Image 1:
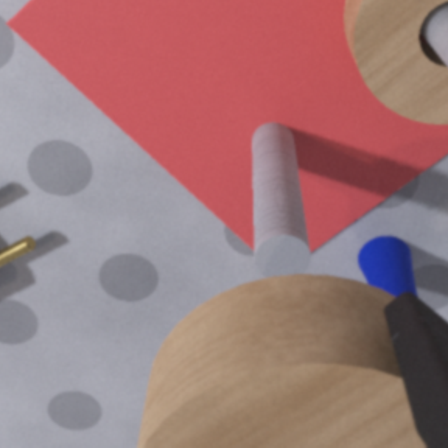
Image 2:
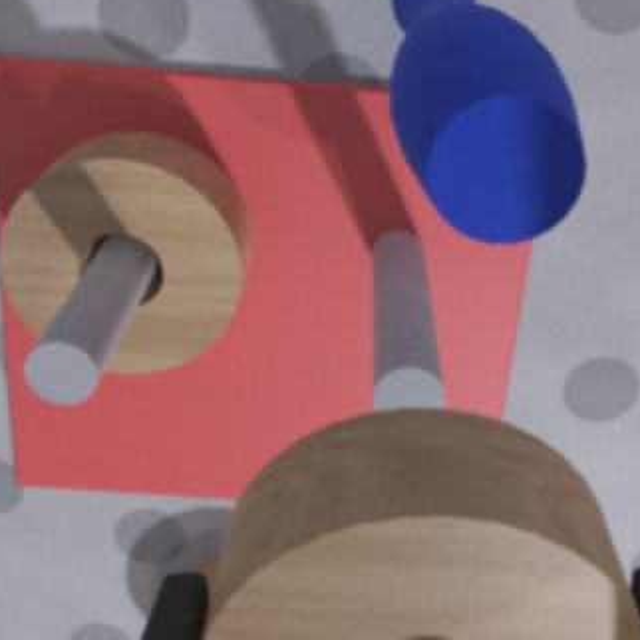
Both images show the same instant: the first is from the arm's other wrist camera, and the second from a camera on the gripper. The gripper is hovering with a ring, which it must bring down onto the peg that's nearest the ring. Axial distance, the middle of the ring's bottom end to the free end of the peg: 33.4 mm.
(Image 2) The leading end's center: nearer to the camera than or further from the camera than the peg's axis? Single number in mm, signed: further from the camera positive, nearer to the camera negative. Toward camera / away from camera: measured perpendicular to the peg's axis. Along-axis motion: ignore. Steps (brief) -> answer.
Image 2: leading end at [415, 565], peg at [409, 398]
Image 1: leading end at [299, 394], peg at [282, 258]
Let g be the gap along the axis, d the offset away from image 2's camera, and s the offset to the right in image 2
s ≈ -0.7 mm
In image 2 it looks 19.4 mm out along the axis: 0.59 g + 0.8 d = 19.4
In image 1 it looks 20.5 mm out along the axis: 0.62 g - 0.55 d + 0.56 s = 20.5
Solving: g = 33.4 mm, d = -0.4 mm
So: -0.4
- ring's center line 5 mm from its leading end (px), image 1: [302, 422]
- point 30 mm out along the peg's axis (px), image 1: [292, 378]
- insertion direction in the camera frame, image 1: [-0.03, -0.38, 0.93]
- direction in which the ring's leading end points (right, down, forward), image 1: [-0.02, -0.38, 0.93]
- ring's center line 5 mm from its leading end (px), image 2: [418, 600]
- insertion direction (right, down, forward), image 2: [-0.01, -0.35, 0.94]
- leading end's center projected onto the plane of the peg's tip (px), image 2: [404, 396]
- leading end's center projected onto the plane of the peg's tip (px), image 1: [286, 257]
